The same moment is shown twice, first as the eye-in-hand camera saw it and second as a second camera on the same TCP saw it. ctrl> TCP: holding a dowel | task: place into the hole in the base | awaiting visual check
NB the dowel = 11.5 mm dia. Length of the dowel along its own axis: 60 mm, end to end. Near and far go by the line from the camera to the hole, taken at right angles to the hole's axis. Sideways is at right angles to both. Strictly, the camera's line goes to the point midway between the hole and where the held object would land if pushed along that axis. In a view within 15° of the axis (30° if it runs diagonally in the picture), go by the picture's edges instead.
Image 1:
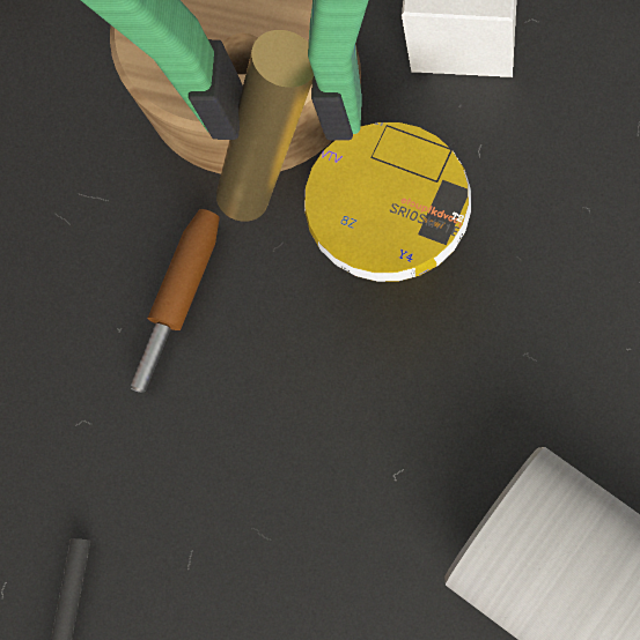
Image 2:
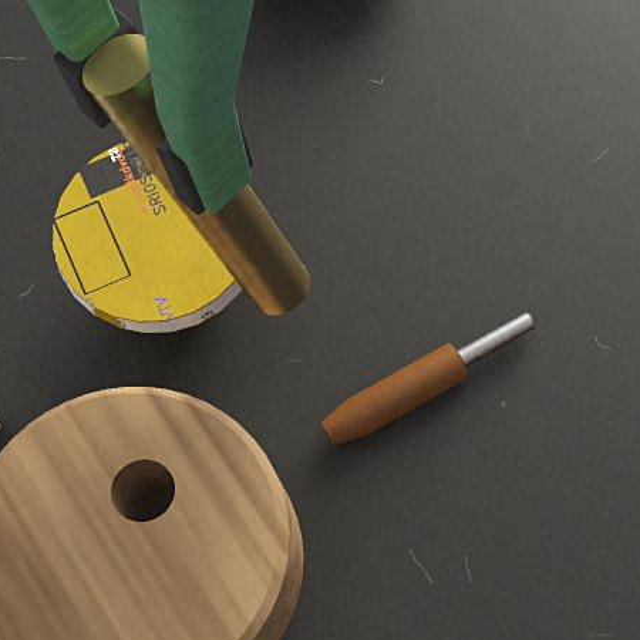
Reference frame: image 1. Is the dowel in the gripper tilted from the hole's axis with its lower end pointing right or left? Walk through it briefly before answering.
Lower end at (242, 197)
50 mm back along its center line: (276, 86)
If it were straight, that would be at (174, 87)
The difference has a component of 90.6 px right
At about 5.53 px/mm, that's 90.6 / 5.53 = 16.4 mm
Its rear end leans asin(16.4 / 50) = 19° that way, so its lower end points left
=> left
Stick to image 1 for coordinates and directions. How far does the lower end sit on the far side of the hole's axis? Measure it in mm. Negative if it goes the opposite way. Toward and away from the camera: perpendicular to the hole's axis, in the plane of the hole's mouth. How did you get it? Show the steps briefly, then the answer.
Image 1: lower end at (242, 197), hole at (241, 53)
Image 2: lower end at (281, 288), hole at (143, 490)
Let g be the gap along the axis, d the offset away from image 1's camera, and s the offset to the right in image 1
s ≈ -15.5 mm
In image 1 it looks -28.8 mm out along the axis: 0.56 g + 0.83 d + 0.04 s = -28.8
In image 2 it looks 8.8 mm out along the axis: 0.31 g - 0.45 d + 0.84 s = 8.8
Solving: g = 10.7 mm, d = -41.1 mm
=> -41.1
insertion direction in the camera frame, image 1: [-0.02, 0.28, 0.96]
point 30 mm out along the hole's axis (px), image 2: (101, 450)
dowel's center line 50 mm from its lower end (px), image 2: (151, 109)
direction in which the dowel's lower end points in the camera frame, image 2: [0.26, 0.46, 0.85]
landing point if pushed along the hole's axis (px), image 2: (287, 308)
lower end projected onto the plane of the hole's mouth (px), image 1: (253, 215)
